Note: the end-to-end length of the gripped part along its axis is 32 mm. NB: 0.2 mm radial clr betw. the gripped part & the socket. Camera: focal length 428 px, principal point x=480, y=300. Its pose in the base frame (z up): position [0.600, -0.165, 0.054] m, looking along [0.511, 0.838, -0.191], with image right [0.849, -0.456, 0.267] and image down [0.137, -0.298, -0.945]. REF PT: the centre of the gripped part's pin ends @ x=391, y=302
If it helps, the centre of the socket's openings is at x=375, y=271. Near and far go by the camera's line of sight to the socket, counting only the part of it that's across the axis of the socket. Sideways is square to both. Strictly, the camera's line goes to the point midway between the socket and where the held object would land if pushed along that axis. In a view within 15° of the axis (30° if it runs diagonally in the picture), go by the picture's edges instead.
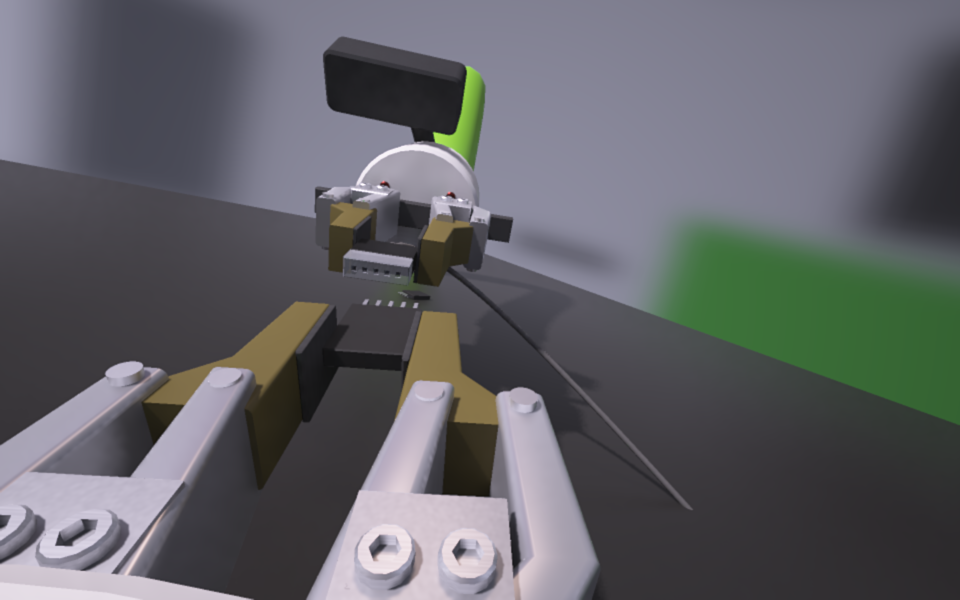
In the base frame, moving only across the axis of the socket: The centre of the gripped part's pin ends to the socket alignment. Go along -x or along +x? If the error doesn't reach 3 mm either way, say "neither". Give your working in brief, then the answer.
Move right ≈ -8.6 mm, along [0.90, -0.36, -0.26]
Move to the far side ≈ 1.0 mm, along [-0.16, 0.27, -0.95]
x: -8.6 × 0.9 + 1.0 × -0.16 = -7.9 mm
Answer: -x

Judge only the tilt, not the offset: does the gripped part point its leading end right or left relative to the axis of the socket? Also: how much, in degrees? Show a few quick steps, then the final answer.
Leading end at x=391, y=302
30 mm back along its center line: x=367, y=355
If it were straight, that would be at x=367, y=355
The difference has a component of 0.0 px right
At about 4.58 px/mm, that's 0.0 / 4.58 = 0.0 mm
Its tail end leans asin(0.0 / 30) = 0° that way
Answer: 0°

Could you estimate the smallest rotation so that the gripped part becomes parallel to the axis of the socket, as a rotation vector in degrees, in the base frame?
[0, 0, 0]

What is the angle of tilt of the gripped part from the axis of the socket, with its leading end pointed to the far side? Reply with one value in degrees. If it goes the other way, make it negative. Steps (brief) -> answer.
If it were straight, the gripped part would be seen about 25° from end-on
It's seen about 25° from end-on
Its tail end leans 25 - 25 = 0°
Answer: 0

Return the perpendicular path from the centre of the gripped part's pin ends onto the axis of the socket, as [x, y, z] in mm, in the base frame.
[-7.9, 3.3, 1.2]

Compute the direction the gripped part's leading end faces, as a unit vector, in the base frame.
[0.41, 0.89, 0.18]

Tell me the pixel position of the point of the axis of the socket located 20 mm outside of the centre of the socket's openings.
x=360, y=295

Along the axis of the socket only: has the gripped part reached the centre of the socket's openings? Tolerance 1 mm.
No

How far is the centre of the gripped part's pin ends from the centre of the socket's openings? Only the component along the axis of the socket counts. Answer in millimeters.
17.3 mm

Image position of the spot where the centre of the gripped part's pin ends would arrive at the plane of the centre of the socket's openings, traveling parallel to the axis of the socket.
x=401, y=282

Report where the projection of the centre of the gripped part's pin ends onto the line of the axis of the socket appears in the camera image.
x=362, y=291
